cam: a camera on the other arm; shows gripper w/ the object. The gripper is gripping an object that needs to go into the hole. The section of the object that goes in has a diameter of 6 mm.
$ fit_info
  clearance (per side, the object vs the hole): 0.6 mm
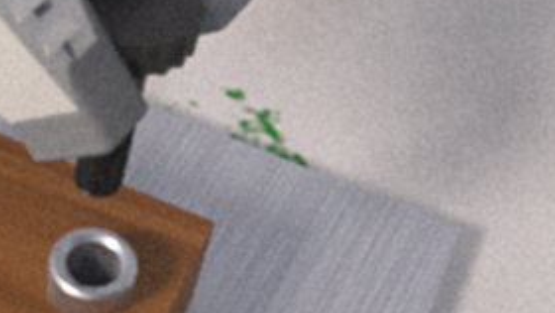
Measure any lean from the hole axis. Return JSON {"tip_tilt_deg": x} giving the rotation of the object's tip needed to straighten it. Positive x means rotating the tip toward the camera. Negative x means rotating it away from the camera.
{"tip_tilt_deg": -3.7}
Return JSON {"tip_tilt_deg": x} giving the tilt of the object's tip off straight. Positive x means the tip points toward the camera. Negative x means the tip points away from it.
{"tip_tilt_deg": 3.7}
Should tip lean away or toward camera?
away
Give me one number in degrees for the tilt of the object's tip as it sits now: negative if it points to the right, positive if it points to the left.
+1.9°
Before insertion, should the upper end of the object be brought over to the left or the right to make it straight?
left
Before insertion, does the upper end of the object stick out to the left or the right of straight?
right
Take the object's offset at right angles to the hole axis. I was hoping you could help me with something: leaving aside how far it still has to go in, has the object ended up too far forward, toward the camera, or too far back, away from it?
back
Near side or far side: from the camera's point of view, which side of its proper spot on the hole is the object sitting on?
Far side
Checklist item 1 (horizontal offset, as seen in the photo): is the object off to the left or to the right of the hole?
Left
